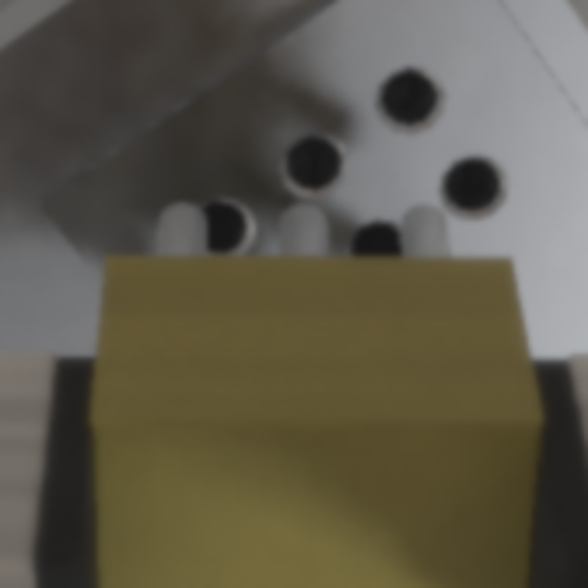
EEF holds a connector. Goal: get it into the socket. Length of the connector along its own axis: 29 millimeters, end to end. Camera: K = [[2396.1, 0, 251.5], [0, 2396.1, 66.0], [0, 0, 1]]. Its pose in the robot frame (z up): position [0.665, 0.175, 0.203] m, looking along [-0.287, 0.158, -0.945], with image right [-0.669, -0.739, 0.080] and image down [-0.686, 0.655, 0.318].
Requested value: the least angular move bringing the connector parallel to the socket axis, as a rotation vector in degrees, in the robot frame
[9, 3, 0]
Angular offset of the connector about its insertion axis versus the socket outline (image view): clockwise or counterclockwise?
clockwise
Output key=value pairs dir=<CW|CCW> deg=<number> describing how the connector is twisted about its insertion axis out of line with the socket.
dir=CW deg=35
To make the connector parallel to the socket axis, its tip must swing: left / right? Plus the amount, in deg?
6° left
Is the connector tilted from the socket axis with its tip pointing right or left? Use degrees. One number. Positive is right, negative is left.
6
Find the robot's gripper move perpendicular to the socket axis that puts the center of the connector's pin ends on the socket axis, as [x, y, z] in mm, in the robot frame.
[-0.8, -4.3, 0.0]
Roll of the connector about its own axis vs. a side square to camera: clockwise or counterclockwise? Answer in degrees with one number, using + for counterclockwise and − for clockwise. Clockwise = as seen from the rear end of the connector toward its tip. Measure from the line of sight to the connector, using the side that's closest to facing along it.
-3
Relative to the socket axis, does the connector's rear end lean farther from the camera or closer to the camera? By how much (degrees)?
7° farther
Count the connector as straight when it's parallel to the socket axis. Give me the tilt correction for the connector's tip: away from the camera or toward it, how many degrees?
Away from the camera, 7°
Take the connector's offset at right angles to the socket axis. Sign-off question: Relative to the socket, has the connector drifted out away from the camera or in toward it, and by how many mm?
Out away from the camera, 1.2 mm
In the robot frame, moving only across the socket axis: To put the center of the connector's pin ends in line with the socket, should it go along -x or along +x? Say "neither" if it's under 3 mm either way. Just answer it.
neither
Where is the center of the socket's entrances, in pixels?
[347, 209]
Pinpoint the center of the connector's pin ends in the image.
[302, 275]
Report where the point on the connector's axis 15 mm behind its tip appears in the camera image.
[307, 405]
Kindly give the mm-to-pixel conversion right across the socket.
14.4
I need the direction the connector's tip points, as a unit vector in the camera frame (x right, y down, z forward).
[-0.01, -0.46, 0.89]
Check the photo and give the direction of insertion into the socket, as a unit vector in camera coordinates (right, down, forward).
[-0.08, -0.32, 0.94]
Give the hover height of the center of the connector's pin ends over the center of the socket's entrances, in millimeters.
5.9
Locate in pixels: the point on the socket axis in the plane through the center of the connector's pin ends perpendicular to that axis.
[357, 242]
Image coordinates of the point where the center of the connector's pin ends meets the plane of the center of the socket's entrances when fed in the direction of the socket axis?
[293, 241]
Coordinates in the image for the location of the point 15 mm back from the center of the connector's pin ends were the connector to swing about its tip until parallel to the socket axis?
[326, 373]
